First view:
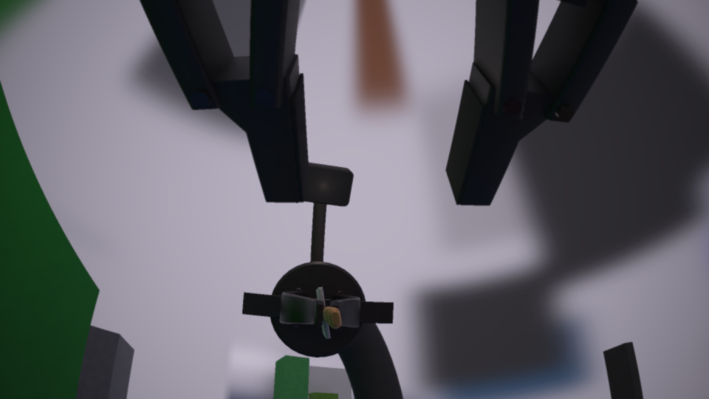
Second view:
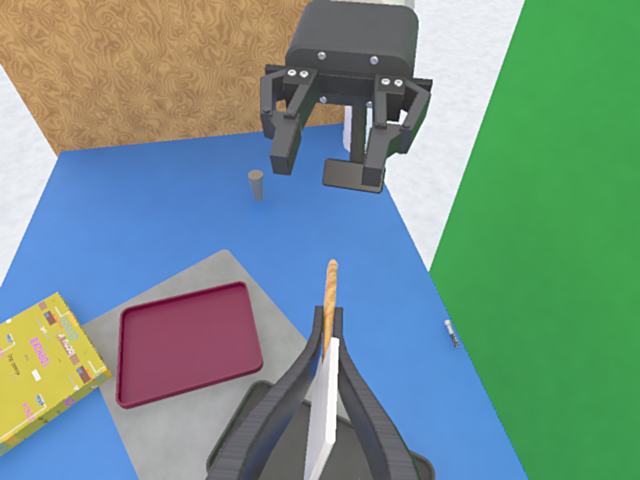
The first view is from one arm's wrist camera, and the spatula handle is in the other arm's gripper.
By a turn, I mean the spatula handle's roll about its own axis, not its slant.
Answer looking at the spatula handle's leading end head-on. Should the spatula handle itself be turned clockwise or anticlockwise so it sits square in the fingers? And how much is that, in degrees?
Clockwise, 12 deg
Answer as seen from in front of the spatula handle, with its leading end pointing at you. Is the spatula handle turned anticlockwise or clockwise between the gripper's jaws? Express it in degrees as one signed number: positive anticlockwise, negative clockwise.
12
